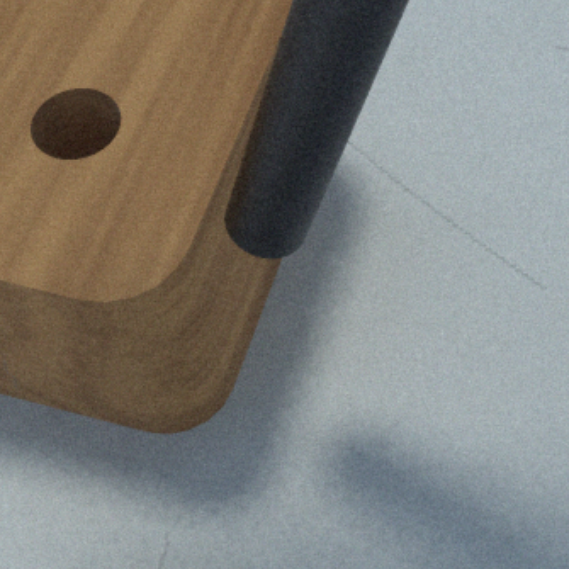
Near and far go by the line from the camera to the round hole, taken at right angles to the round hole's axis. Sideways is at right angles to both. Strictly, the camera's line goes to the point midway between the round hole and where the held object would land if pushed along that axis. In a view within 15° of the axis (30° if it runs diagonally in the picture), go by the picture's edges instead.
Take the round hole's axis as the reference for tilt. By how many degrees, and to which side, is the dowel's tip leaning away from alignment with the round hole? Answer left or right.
17 degrees, left
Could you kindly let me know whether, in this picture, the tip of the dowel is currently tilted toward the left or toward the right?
The tip is tilted toward the left.
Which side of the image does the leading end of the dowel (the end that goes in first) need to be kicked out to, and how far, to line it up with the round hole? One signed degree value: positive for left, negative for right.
-17°
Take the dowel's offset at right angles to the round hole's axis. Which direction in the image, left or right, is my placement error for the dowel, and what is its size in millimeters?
Right, 14.5 mm
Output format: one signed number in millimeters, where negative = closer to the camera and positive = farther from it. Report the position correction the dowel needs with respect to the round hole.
19.6
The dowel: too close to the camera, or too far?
Too close
